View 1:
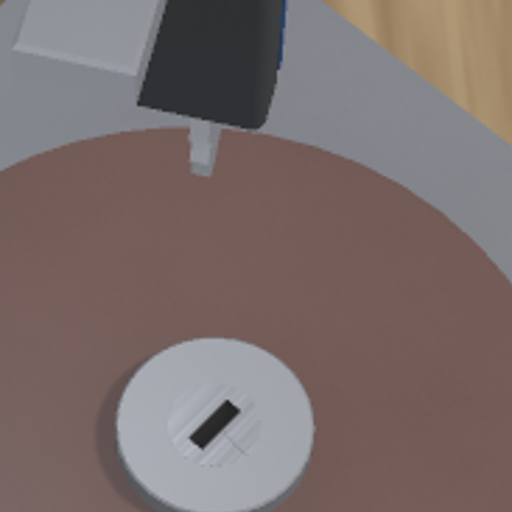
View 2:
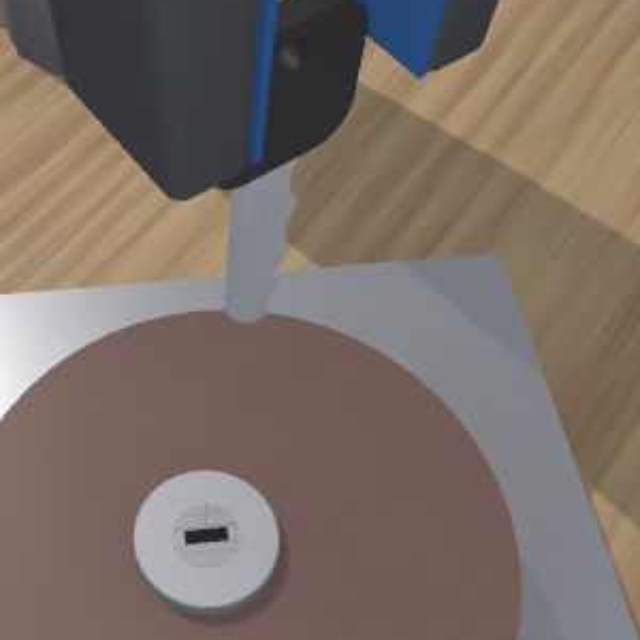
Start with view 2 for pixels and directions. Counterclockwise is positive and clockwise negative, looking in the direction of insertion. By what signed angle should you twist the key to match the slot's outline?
-28.3°
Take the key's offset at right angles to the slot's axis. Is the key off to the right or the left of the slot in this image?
The right
